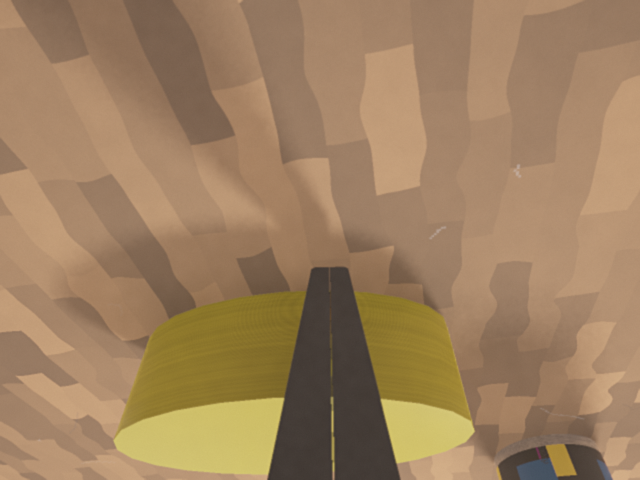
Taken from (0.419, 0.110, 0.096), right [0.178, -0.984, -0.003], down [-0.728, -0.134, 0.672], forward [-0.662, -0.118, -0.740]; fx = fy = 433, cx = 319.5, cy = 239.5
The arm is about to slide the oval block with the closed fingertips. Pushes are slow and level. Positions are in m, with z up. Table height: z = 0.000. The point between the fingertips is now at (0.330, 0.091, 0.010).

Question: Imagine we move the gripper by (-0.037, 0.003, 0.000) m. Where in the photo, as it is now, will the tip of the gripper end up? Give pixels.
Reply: (301, 345)

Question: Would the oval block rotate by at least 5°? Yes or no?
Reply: No

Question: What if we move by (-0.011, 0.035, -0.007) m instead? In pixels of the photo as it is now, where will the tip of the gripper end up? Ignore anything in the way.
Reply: (210, 267)

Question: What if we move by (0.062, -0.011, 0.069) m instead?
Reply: (633, 393)
